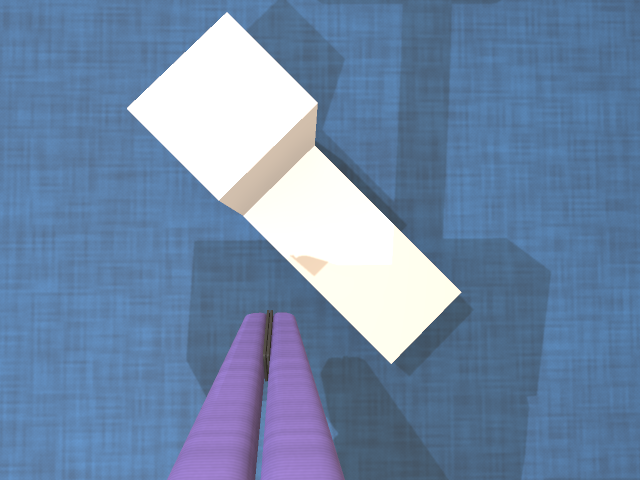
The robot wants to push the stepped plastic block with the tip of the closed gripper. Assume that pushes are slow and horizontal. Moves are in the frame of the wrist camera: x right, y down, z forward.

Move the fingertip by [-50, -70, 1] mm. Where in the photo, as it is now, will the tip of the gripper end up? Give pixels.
[90, 67]

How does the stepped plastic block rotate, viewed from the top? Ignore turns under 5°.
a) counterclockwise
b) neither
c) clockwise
b

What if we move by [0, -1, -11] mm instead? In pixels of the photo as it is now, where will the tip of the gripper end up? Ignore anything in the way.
[266, 326]

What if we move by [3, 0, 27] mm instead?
[289, 309]

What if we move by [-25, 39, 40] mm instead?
[210, 413]

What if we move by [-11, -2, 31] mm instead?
[246, 301]
